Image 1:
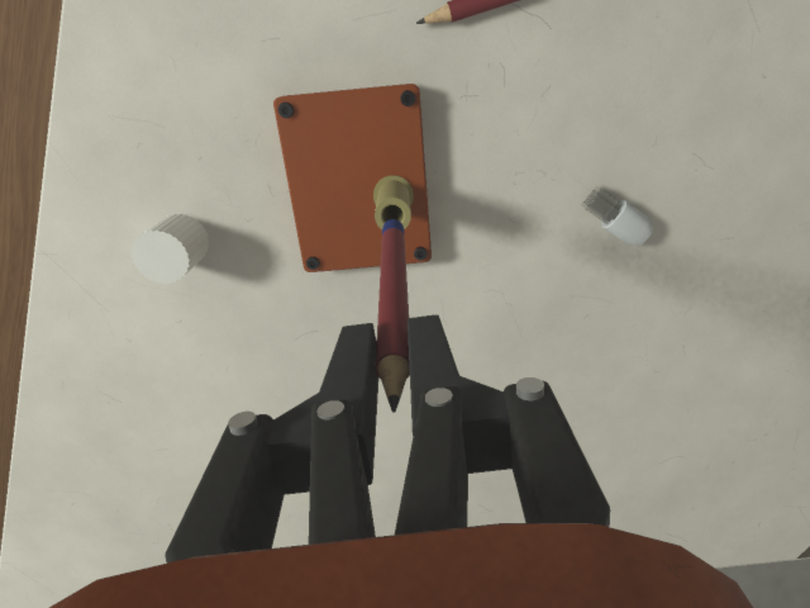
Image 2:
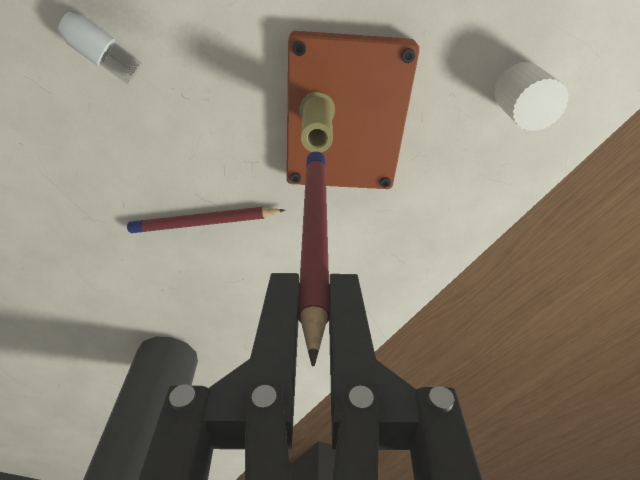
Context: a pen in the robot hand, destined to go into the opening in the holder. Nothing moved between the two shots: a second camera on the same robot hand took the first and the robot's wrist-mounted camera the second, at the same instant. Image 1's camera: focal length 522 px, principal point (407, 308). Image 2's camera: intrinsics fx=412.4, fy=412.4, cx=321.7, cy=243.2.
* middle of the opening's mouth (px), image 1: (392, 215)
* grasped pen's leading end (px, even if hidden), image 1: (393, 228)
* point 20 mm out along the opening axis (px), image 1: (392, 230)
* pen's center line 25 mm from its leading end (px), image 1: (393, 253)
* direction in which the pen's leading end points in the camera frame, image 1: [-0.03, -0.47, 0.88]
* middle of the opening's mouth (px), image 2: (317, 138)
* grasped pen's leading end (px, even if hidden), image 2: (316, 159)
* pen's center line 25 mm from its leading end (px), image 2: (315, 187)
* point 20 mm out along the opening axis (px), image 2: (316, 158)
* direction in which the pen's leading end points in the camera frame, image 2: [-0.01, -0.59, 0.81]
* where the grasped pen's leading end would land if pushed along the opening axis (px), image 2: (316, 139)
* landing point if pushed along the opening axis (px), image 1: (393, 214)
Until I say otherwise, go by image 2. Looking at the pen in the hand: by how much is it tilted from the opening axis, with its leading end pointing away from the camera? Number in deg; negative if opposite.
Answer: 3
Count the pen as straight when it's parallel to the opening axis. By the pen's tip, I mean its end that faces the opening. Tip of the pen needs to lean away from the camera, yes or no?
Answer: No
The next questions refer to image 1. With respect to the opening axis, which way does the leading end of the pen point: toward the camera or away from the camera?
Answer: toward
